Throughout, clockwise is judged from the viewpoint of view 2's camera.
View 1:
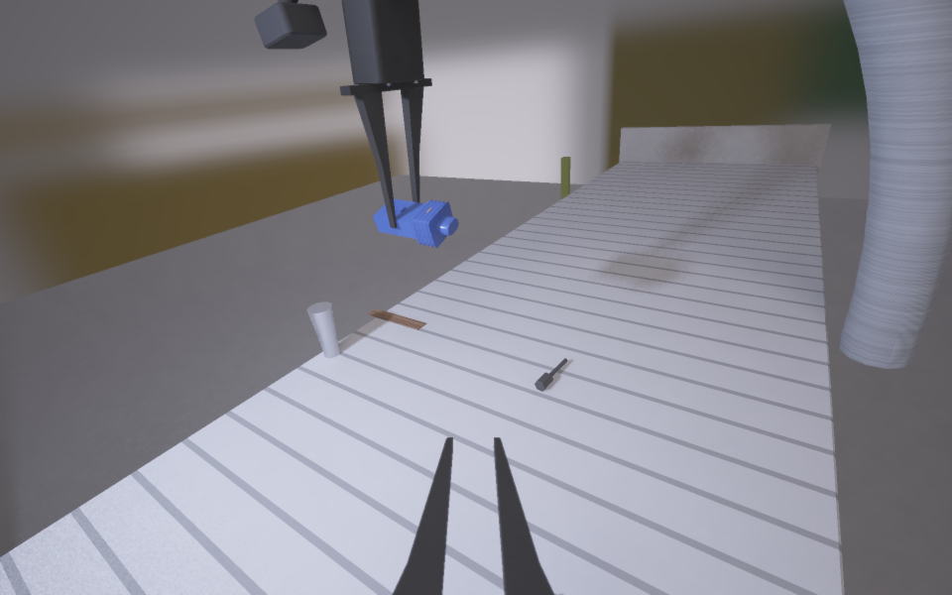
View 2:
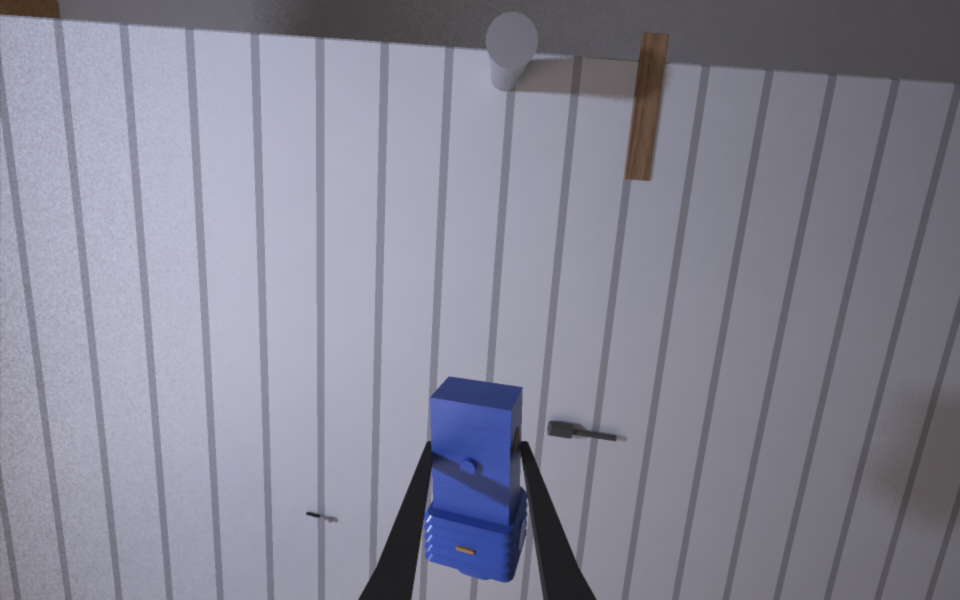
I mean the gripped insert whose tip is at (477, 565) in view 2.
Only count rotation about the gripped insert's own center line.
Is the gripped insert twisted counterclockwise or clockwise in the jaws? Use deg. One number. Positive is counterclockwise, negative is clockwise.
-18
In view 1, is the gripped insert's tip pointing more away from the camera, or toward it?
toward
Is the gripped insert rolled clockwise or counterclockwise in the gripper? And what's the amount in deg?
clockwise, 18 degrees
